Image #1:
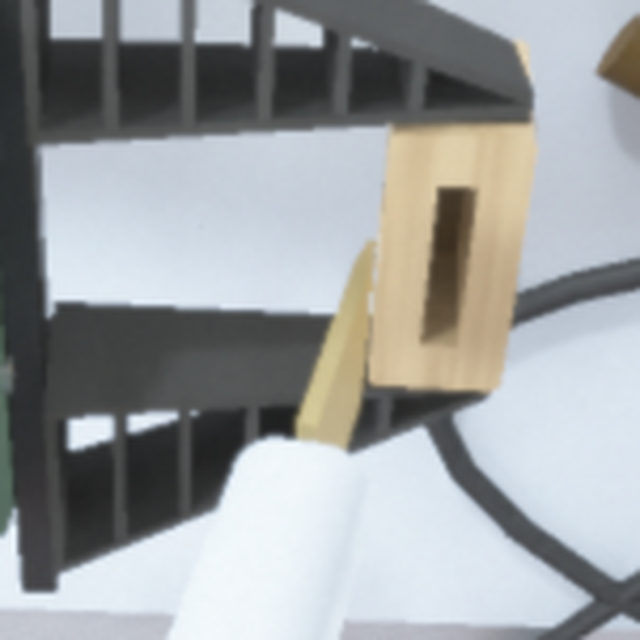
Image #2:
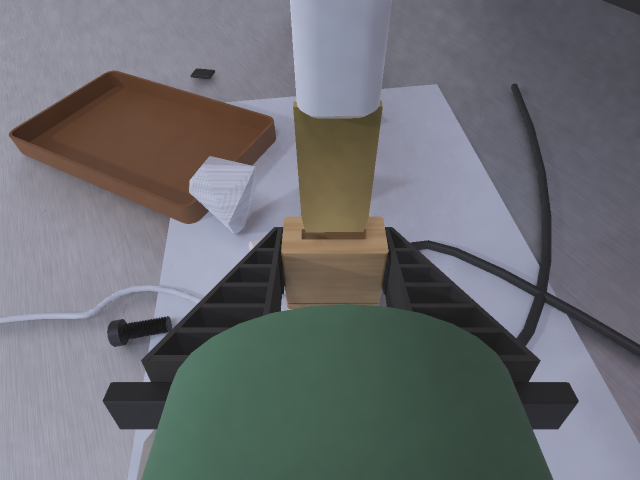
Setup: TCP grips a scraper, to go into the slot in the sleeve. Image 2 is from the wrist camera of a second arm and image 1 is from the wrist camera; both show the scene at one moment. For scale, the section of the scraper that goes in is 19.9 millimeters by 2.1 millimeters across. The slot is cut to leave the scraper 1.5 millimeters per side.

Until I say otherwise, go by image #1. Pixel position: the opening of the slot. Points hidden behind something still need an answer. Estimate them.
[448, 269]
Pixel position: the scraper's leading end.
[366, 306]
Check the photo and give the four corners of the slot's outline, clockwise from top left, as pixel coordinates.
[437, 186], [478, 187], [457, 347], [419, 345]
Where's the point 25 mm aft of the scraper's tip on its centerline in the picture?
[333, 406]
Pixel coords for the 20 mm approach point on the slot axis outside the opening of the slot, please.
[448, 346]
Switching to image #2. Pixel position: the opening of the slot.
[334, 234]
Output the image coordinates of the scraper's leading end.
[334, 230]
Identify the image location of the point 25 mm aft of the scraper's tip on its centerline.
[336, 171]
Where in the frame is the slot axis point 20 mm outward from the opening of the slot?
[335, 189]
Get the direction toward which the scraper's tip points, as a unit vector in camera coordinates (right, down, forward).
[0.01, 0.60, 0.80]
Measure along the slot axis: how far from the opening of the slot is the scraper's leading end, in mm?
11.8 mm
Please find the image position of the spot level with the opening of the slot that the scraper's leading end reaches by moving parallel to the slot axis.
[333, 256]
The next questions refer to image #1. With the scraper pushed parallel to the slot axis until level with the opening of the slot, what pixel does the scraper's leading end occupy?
[369, 261]
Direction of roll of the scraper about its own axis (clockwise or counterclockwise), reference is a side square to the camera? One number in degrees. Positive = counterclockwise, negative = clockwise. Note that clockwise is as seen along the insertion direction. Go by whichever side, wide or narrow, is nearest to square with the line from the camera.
11.9
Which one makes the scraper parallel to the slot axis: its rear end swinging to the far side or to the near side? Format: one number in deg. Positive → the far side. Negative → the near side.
1.2
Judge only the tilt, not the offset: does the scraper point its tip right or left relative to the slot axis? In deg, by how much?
Right, 7.0°
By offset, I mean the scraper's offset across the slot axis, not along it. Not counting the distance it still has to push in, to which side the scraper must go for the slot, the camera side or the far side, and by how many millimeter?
To the far side, 1.2 mm.
